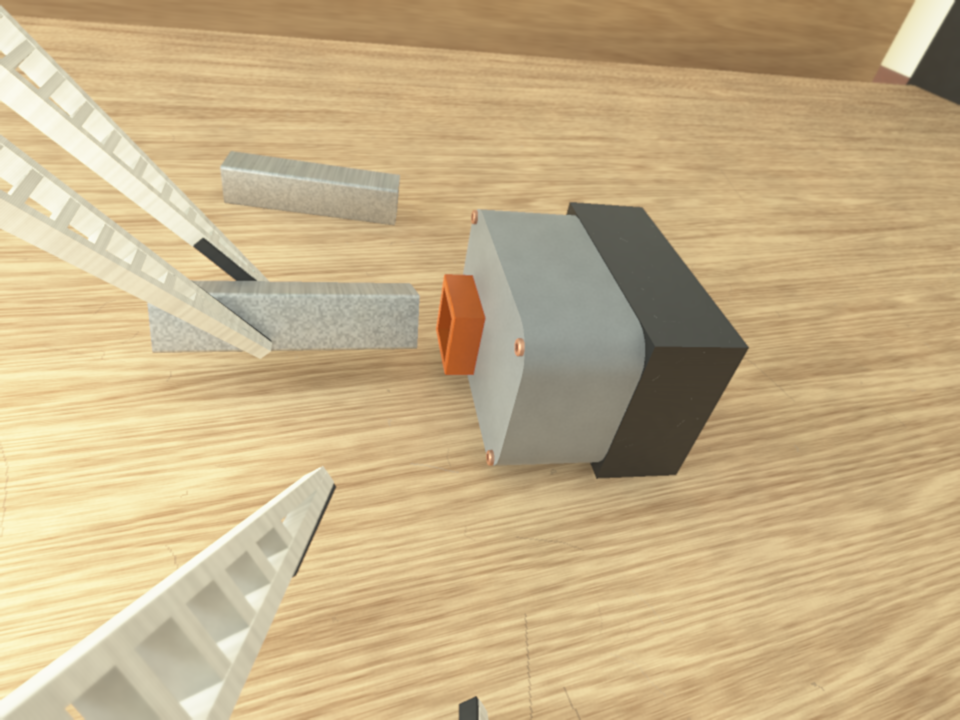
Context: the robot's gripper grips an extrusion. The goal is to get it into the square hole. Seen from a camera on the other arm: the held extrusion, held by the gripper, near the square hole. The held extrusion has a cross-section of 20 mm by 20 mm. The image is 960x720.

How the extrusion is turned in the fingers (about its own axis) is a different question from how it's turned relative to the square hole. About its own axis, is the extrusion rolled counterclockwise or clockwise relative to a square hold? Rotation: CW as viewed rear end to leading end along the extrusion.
Counterclockwise
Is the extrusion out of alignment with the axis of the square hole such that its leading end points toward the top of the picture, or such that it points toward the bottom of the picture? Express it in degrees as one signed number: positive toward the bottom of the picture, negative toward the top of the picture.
-1.4
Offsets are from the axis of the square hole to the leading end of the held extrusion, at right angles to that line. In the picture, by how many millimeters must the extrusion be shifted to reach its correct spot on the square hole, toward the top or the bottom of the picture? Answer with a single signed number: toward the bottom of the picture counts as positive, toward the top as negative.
+3.0 mm
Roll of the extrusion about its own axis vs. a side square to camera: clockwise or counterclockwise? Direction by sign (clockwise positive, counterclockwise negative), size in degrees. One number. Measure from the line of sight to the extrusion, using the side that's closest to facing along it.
15.4
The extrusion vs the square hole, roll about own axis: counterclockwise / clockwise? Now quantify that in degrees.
21.9 degrees counterclockwise
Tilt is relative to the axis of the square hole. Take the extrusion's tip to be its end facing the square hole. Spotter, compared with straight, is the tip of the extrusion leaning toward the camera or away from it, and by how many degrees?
Away from the camera, 2.8°
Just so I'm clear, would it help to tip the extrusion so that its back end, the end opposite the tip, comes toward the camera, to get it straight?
No
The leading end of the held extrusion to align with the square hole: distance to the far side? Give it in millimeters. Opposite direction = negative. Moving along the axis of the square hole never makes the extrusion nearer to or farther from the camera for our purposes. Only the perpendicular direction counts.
2.0
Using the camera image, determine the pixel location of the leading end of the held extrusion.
[413, 315]
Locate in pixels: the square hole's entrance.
[444, 324]
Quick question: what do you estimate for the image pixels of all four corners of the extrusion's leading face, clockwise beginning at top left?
[409, 282], [419, 295], [417, 350], [407, 333]
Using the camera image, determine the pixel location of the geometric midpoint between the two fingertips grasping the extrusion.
[269, 322]
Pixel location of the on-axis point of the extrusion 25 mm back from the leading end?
[343, 315]
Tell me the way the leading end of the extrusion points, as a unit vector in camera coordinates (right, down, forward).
[0.96, -0.02, 0.28]
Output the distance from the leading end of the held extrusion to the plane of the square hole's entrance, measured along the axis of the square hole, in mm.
11.9
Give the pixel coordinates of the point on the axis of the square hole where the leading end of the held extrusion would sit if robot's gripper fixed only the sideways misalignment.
[412, 323]
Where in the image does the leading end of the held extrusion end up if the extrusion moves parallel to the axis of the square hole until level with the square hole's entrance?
[445, 316]
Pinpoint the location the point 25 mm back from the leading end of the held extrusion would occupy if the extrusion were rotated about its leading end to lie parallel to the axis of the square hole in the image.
[343, 313]
